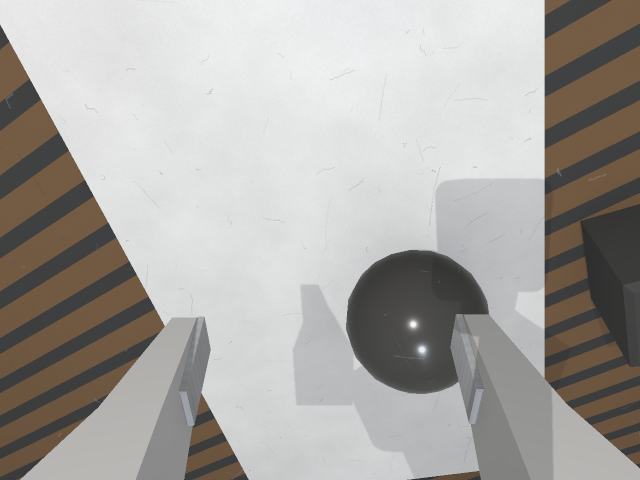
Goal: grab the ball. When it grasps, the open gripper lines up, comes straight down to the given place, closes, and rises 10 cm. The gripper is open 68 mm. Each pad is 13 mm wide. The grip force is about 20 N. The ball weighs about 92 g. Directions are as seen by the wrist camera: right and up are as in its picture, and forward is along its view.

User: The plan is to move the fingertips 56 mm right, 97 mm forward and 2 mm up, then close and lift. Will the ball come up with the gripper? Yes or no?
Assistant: No

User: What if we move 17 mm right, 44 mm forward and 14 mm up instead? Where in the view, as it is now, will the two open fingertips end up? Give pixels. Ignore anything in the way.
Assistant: (281, 273) and (472, 270)
